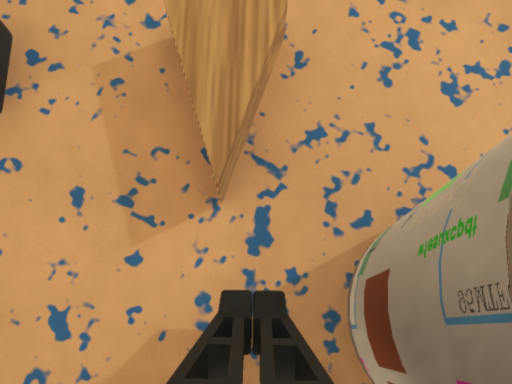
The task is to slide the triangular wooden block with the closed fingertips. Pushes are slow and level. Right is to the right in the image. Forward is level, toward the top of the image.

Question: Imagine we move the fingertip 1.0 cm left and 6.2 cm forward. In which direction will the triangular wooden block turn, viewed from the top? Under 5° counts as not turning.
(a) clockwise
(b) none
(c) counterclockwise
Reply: a

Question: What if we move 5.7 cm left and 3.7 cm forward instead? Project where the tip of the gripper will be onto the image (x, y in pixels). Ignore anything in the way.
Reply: (89, 198)

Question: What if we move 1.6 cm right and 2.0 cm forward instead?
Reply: (300, 246)

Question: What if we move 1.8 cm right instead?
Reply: (309, 308)

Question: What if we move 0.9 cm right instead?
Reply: (280, 308)
